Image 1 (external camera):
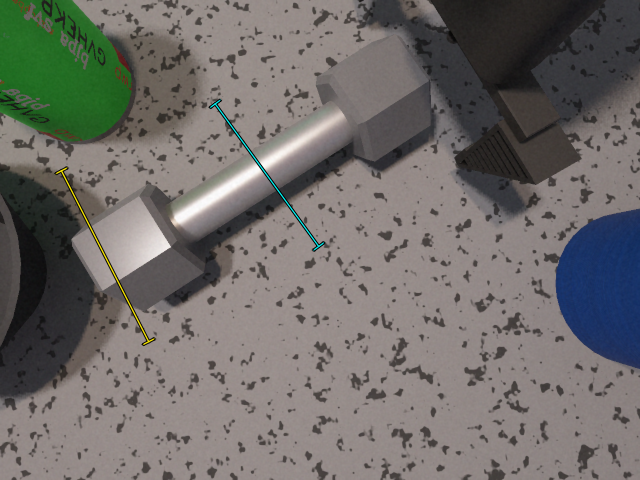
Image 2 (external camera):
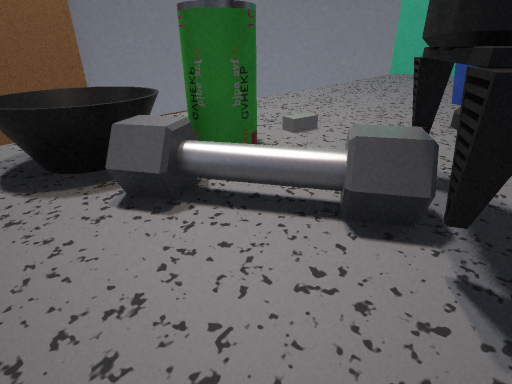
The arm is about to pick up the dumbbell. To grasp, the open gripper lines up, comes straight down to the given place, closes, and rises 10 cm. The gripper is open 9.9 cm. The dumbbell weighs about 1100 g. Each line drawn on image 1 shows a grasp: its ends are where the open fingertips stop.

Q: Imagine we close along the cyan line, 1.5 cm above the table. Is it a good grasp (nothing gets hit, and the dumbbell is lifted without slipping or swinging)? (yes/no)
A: yes
